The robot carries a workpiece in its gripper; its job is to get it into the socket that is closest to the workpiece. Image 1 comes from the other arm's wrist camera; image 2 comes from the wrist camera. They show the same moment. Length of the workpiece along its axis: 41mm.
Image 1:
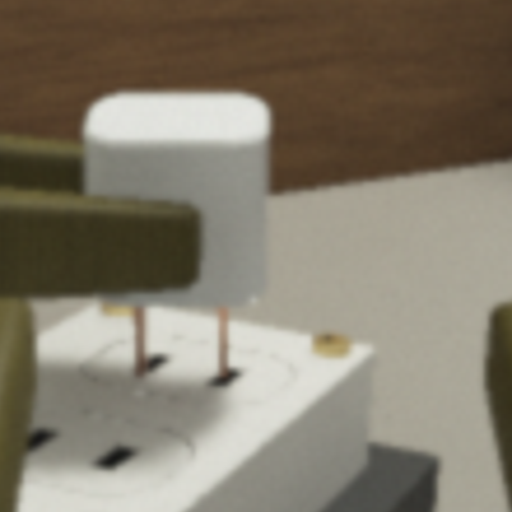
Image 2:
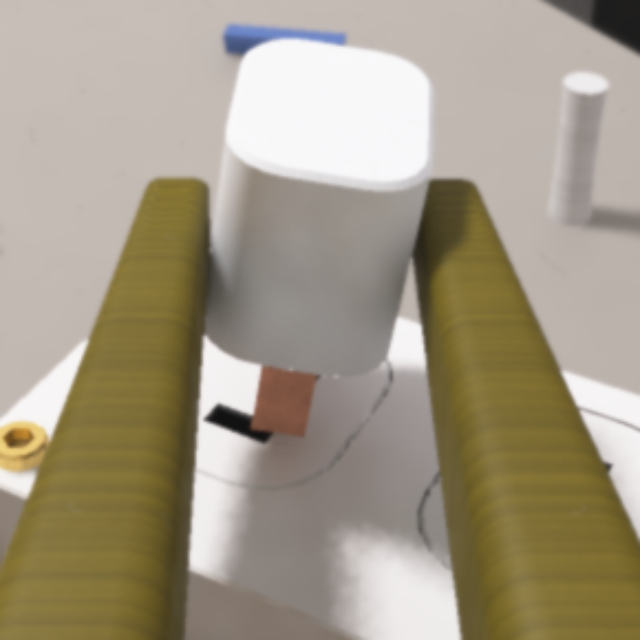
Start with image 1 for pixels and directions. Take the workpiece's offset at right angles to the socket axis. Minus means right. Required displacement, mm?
-1.0 mm
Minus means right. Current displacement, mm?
1.0 mm
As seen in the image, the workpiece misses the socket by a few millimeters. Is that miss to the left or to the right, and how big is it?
To the left, 1.0 mm
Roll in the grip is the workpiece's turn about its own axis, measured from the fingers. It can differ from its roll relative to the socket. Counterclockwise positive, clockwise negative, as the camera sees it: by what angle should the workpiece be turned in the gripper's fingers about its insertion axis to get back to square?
5°
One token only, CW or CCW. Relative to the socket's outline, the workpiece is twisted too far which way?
CCW
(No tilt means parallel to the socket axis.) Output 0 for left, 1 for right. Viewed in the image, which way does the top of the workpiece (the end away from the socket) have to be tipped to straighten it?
1
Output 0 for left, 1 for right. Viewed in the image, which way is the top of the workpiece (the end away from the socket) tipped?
0
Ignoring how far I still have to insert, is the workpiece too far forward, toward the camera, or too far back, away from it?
It's too far forward.
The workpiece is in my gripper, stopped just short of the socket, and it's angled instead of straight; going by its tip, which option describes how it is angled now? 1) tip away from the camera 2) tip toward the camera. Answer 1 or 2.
1
